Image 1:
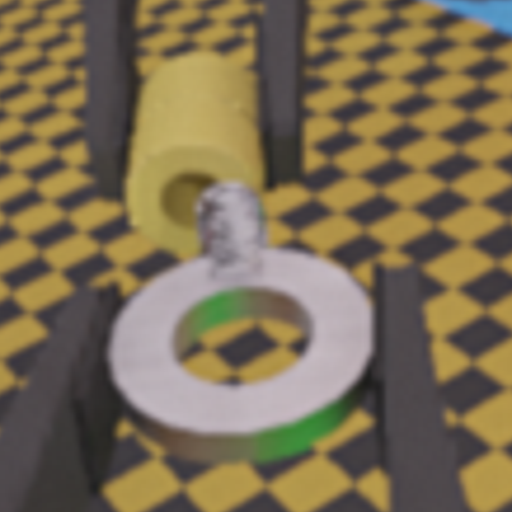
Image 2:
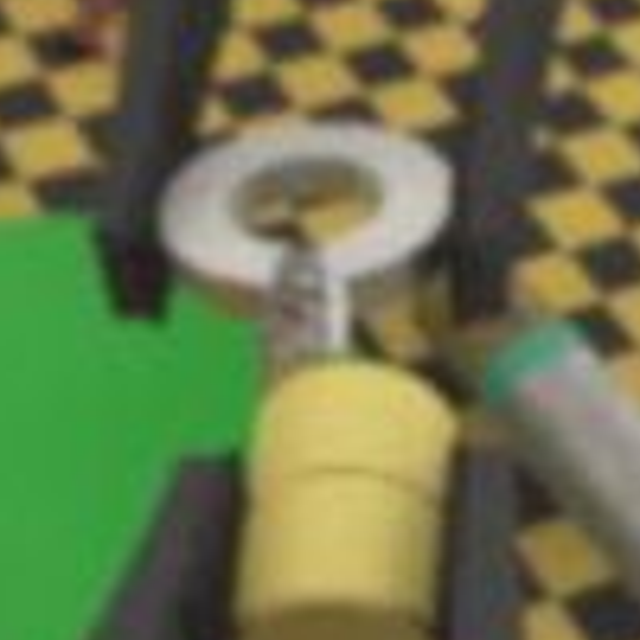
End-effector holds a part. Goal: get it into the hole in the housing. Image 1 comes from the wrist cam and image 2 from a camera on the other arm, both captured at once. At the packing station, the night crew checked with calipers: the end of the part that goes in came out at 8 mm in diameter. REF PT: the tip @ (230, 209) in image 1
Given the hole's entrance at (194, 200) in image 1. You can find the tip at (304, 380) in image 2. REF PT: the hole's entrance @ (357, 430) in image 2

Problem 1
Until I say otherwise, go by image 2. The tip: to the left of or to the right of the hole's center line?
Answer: left

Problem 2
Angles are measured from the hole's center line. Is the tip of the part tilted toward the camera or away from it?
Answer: toward

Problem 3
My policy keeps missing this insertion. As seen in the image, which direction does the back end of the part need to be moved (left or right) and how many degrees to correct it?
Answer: Right, 2.9 degrees

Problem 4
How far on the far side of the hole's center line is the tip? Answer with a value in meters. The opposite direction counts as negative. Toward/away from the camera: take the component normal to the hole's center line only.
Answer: -0.0005
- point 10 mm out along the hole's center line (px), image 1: (190, 246)
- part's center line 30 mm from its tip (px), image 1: (249, 391)
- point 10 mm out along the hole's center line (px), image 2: (364, 346)
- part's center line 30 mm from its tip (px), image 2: (311, 186)
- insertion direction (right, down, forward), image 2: [0.00, 0.68, -0.73]
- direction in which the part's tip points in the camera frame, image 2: [0.07, 0.59, -0.80]
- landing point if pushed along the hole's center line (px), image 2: (299, 421)
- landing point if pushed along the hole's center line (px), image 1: (231, 187)

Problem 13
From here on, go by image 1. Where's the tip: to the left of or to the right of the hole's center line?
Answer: right

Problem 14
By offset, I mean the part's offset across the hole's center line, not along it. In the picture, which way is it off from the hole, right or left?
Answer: right
